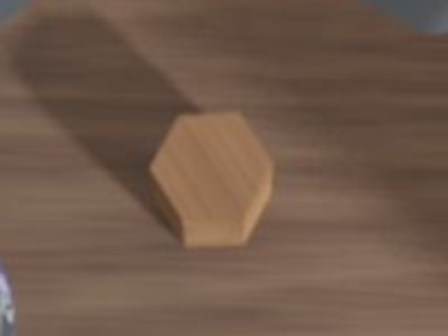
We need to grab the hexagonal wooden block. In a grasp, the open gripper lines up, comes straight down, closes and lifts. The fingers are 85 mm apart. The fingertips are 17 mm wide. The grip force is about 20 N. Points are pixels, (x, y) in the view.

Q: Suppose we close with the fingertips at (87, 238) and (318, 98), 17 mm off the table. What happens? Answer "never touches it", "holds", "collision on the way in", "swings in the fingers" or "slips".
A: holds
